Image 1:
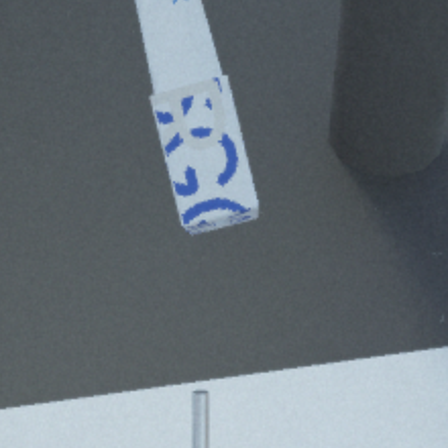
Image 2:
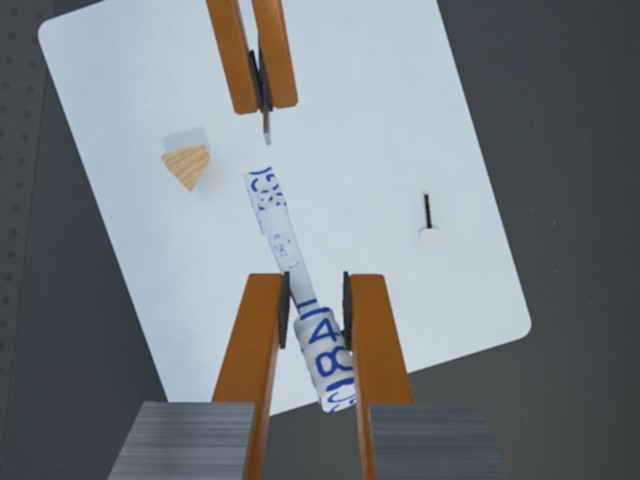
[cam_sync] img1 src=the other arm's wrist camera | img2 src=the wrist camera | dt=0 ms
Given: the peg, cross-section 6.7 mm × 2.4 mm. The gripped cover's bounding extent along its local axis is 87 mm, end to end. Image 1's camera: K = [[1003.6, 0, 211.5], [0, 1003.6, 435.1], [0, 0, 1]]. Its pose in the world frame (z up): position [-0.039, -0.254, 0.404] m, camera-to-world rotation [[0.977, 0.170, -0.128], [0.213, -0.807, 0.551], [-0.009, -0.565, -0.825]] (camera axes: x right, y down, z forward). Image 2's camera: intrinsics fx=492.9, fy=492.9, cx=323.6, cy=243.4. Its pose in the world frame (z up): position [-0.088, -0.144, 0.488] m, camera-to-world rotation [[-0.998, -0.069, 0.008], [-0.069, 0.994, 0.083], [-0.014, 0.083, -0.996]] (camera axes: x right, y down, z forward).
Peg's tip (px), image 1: [200, 391]
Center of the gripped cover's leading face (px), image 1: [222, 222]
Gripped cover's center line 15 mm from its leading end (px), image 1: [197, 118]
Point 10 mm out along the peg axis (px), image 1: [200, 323]
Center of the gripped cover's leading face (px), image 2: [260, 184]
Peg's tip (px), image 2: [267, 139]
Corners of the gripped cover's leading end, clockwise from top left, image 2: [242, 173], [271, 165], [277, 193], [250, 201]
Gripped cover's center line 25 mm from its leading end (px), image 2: [279, 232]
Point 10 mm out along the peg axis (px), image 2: [268, 156]
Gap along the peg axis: 24.5 mm
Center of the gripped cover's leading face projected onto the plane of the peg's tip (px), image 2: [259, 140]
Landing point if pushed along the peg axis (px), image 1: [222, 392]

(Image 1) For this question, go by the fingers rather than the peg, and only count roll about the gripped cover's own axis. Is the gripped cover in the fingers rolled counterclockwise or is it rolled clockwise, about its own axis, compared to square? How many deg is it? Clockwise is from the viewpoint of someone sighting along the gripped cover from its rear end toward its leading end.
4° counterclockwise

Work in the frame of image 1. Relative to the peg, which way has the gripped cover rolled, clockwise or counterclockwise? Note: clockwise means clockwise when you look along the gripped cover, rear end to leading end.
Clockwise

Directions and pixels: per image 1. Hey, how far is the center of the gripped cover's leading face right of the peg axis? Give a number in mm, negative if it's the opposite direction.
3.2

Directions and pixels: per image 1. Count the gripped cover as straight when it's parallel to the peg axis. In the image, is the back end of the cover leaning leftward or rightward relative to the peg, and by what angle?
Leftward, 14°

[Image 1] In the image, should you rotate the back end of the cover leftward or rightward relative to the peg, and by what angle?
Rightward, 14°
